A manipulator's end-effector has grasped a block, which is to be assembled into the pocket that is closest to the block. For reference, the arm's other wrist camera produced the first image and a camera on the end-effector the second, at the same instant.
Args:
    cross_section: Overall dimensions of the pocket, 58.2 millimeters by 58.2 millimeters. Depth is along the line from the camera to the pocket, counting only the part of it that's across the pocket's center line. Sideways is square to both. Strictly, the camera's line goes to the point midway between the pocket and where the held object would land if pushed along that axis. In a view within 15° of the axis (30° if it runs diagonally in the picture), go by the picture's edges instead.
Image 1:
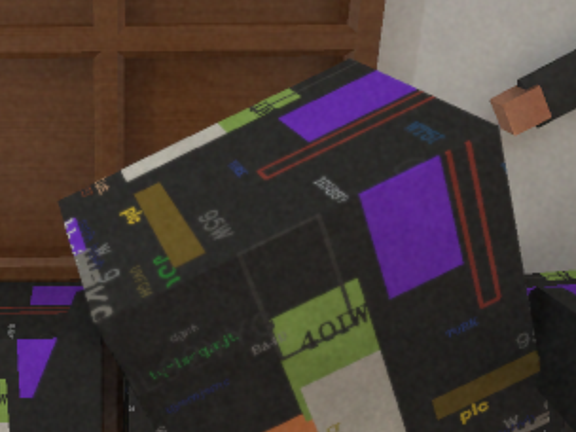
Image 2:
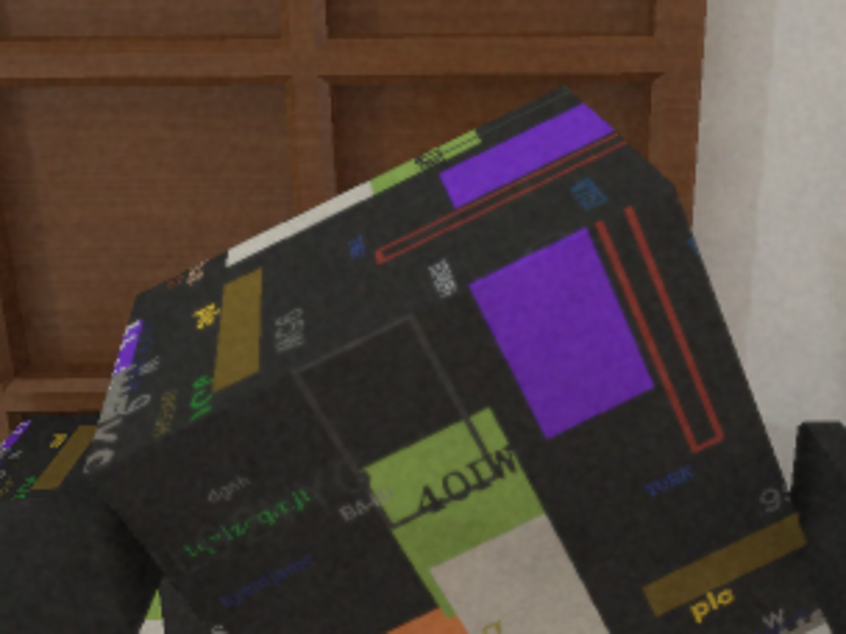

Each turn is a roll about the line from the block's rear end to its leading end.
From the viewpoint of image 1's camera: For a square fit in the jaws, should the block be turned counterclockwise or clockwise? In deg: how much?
clockwise, 24 degrees
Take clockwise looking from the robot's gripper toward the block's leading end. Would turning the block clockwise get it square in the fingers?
yes
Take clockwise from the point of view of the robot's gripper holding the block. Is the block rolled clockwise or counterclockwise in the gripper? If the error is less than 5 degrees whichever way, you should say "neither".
counterclockwise
